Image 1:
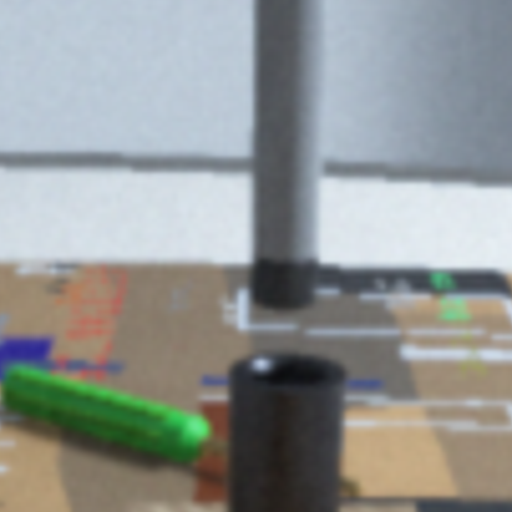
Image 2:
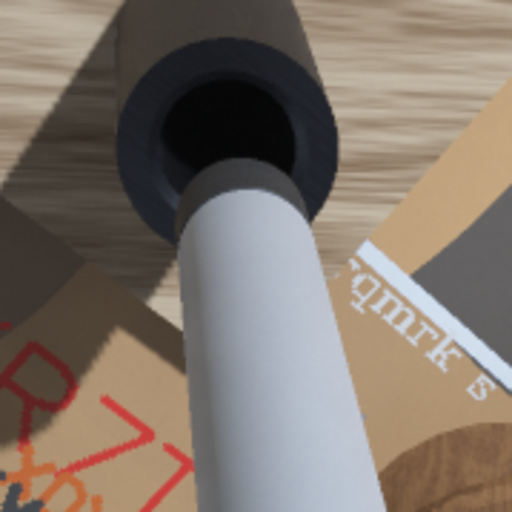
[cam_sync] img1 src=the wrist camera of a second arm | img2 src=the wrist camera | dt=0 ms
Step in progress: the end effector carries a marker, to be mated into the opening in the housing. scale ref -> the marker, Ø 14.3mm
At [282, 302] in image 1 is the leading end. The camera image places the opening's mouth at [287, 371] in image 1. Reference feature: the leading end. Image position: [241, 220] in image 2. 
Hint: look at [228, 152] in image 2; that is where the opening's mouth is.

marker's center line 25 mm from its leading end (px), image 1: [285, 187]
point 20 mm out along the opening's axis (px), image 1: [290, 282]
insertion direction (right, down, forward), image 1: [-0.01, 0.89, 0.45]
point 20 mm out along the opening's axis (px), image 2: [238, 211]
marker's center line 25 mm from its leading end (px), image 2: [256, 310]
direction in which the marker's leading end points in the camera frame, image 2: [-0.13, -0.54, 0.83]
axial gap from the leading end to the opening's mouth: 16.1 mm
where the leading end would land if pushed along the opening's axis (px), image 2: [232, 172]
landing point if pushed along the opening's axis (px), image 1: [280, 374]
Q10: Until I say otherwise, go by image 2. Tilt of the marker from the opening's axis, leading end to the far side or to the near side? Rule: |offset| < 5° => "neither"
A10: neither
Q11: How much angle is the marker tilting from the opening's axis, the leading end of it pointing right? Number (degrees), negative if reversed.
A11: 0.0
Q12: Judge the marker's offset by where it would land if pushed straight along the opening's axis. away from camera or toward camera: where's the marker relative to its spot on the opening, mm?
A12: away from camera, 2.4 mm
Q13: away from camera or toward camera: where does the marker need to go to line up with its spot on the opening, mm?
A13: toward camera, 2.4 mm
